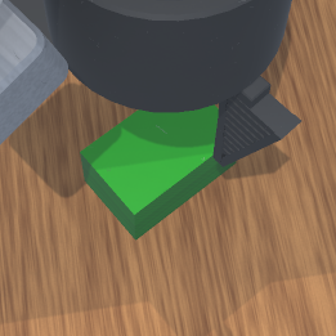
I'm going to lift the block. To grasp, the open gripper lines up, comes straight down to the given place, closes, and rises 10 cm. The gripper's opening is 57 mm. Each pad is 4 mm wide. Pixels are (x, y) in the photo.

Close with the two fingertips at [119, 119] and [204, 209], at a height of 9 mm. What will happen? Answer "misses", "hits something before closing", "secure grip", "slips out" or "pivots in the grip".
secure grip
